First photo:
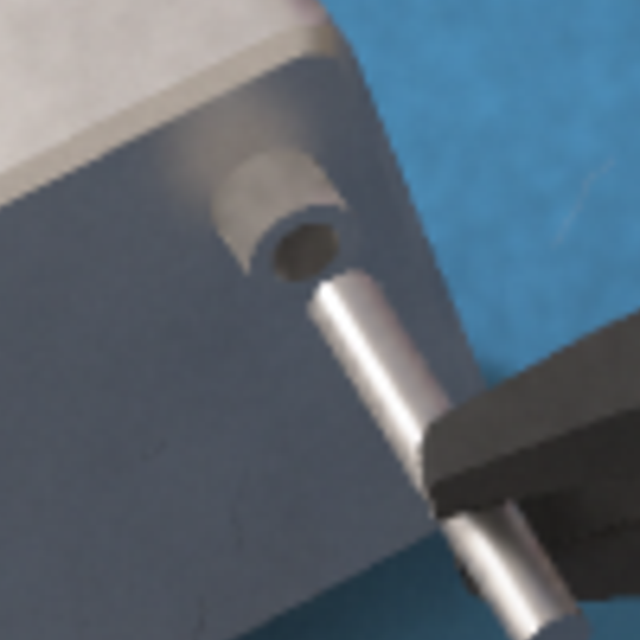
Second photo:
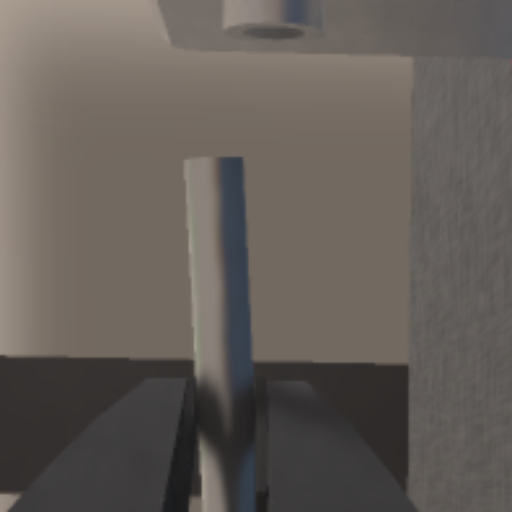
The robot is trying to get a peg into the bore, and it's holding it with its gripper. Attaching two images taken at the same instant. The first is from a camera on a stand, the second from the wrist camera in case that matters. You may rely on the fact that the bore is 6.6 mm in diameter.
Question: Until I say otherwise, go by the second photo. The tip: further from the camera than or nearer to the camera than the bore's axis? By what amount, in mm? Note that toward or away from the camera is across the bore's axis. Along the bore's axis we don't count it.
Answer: further, 0.5 mm
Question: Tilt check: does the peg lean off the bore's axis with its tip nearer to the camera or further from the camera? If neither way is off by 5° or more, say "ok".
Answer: ok
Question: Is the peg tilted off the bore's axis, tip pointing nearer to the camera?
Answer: yes
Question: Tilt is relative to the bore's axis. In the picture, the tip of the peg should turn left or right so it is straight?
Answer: right
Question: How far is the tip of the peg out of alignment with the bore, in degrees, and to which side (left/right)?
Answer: 4 degrees, left
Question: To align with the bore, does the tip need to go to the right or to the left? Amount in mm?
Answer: right, 6.2 mm
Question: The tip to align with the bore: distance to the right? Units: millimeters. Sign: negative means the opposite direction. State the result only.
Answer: 6.2
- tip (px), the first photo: x=344, y=299
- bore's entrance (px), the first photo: x=305, y=252
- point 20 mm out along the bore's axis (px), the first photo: x=399, y=388
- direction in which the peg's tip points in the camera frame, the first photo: [-0.53, -0.68, 0.51]
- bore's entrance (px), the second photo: x=274, y=33
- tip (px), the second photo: x=214, y=159
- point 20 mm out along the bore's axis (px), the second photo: x=270, y=224
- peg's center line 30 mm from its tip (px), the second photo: x=227, y=434
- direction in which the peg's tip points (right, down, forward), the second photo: [-0.04, -0.99, -0.15]
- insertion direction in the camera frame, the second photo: [0.02, -0.99, -0.12]
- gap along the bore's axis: 13.2 mm
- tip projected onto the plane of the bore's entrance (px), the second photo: x=216, y=32
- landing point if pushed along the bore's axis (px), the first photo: x=282, y=209
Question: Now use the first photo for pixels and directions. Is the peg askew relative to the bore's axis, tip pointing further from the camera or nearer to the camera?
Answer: nearer
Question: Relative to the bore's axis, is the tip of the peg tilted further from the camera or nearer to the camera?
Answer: nearer
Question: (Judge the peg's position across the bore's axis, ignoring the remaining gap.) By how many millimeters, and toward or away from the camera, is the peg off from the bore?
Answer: 6.2 mm toward the camera.
